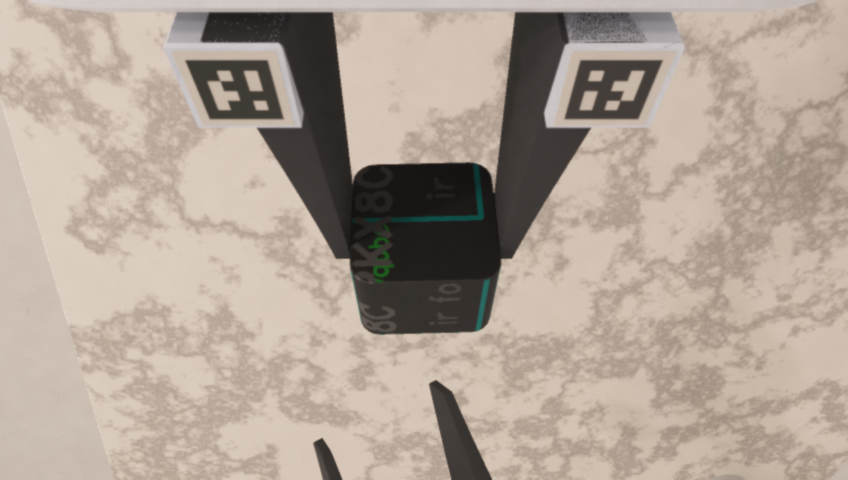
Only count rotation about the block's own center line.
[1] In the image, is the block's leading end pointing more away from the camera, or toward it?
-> away
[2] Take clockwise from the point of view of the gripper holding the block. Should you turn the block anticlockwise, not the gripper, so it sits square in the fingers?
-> no
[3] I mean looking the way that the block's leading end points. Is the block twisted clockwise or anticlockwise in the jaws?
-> anticlockwise
